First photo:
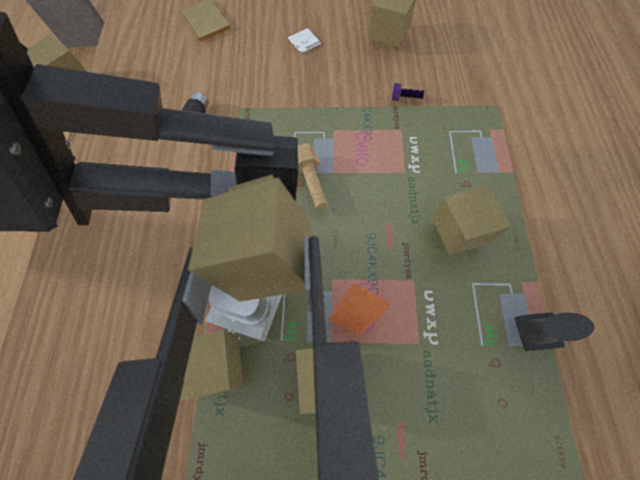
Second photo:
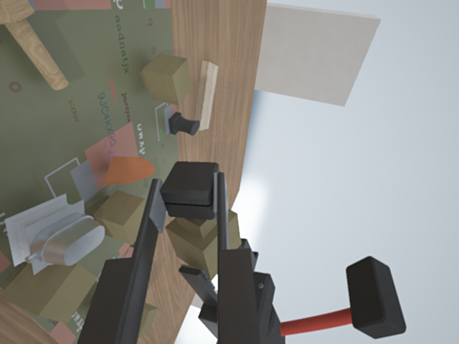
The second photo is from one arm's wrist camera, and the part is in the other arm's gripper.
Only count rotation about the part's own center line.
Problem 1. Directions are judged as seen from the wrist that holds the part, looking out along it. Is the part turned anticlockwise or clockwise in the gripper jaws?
Anticlockwise
